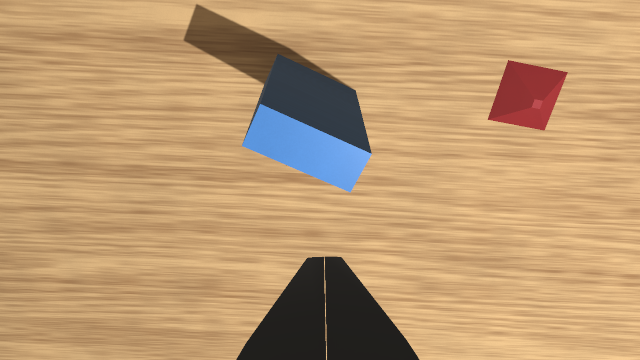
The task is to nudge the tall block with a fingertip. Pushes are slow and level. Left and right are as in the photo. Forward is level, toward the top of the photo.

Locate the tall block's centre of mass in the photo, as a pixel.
(308, 113)
